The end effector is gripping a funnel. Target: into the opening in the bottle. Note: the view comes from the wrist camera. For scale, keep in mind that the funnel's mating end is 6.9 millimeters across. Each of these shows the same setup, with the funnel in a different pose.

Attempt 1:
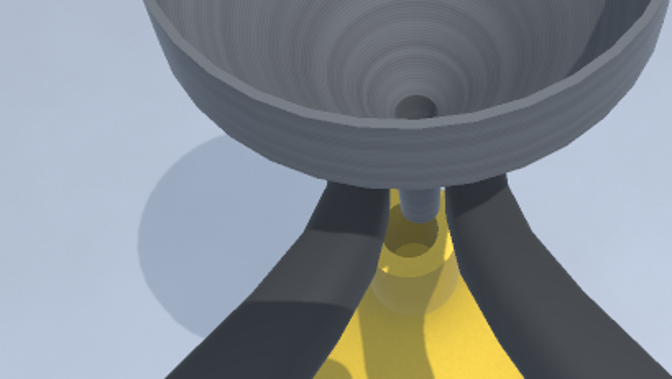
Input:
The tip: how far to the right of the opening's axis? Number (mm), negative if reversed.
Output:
1.9
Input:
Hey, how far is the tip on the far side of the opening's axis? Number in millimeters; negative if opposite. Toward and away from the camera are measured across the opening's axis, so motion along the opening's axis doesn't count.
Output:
-0.2
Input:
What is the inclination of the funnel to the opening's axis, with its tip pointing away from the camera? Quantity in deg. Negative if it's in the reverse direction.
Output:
-3.4
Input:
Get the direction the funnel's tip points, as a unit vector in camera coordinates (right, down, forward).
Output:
[0.02, 0.64, 0.77]

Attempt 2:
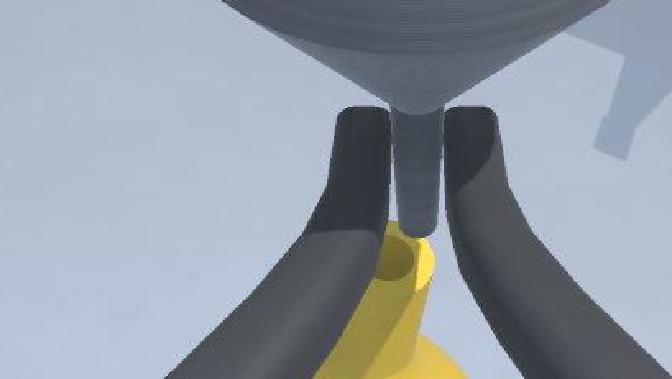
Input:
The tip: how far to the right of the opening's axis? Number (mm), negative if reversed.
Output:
3.4
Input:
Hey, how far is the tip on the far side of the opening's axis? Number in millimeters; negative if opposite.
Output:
-1.6
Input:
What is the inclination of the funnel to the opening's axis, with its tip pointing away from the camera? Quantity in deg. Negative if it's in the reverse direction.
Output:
7.3
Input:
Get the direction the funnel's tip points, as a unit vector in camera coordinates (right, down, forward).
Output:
[0.00, 0.79, 0.61]

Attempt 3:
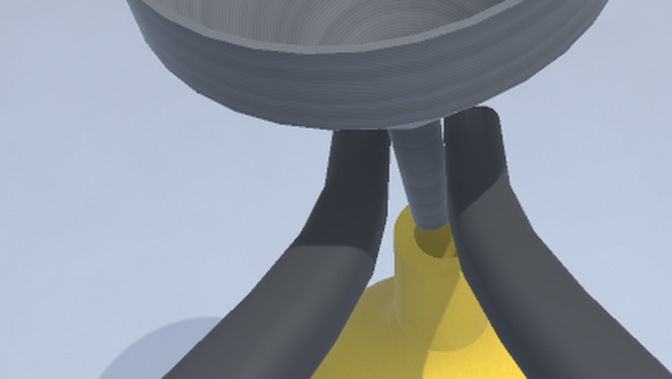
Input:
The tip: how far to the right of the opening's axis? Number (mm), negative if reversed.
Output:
-1.9
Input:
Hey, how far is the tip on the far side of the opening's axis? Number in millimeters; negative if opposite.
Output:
0.7
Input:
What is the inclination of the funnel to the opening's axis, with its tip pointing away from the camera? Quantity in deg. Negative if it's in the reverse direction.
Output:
7.1
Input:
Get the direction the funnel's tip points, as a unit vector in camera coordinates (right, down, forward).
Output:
[0.11, 0.71, 0.70]

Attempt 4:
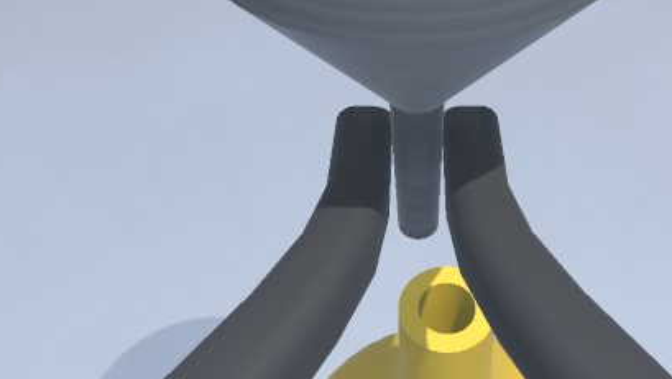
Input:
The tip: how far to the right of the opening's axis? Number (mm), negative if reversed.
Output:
-4.2
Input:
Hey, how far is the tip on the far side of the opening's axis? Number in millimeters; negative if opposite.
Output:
0.8
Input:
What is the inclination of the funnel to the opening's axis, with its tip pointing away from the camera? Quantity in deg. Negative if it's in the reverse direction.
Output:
-0.9
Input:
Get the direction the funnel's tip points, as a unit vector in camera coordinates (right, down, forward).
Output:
[0.00, 0.80, 0.60]

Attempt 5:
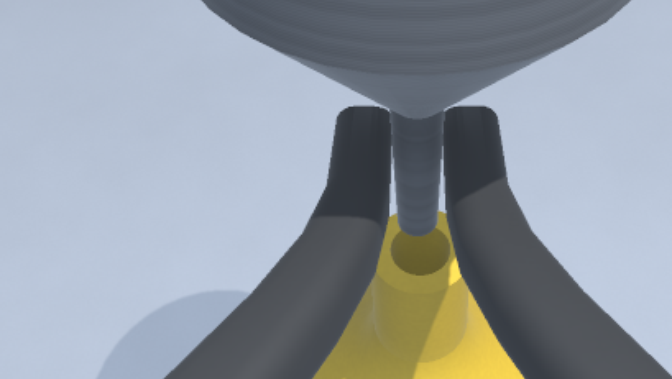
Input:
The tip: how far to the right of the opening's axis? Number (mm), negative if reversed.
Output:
-0.4
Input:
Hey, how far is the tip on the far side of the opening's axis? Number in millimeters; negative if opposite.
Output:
-0.4
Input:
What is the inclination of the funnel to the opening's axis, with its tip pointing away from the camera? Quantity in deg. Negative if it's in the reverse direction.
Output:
0.2
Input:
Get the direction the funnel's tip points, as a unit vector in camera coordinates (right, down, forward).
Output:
[0.00, 0.77, 0.64]

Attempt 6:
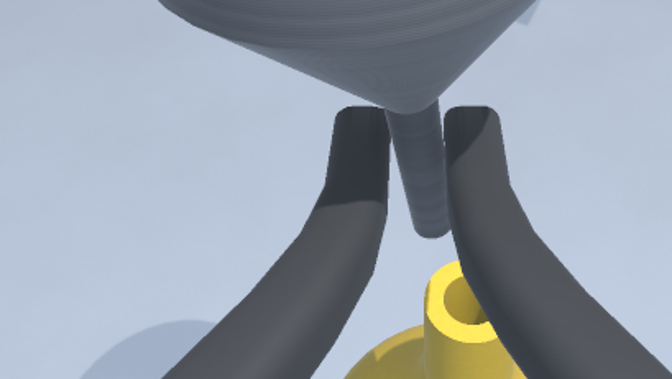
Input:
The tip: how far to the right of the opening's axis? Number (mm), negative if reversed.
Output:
-5.9
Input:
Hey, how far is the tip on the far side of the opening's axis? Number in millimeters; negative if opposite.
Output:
-1.7
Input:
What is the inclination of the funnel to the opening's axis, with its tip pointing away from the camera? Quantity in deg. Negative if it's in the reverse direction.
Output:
-0.6
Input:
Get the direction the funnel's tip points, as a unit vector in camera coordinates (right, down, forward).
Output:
[0.12, 0.79, 0.59]

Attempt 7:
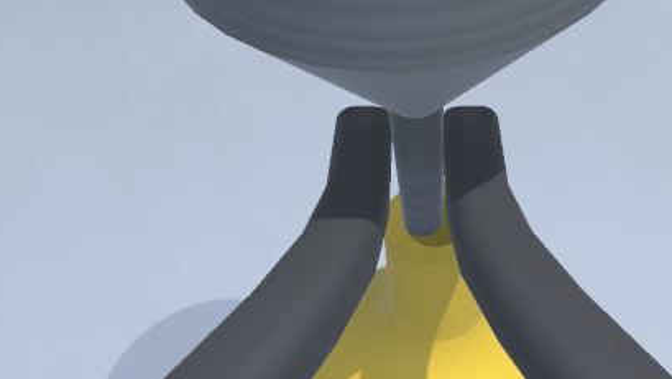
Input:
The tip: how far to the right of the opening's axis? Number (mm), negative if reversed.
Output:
-1.7
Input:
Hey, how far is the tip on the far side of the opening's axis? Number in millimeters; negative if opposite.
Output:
0.0
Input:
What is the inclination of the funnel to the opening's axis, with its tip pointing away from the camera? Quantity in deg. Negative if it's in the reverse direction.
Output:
0.9
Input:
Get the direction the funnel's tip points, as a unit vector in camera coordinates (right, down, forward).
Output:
[0.04, 0.77, 0.63]
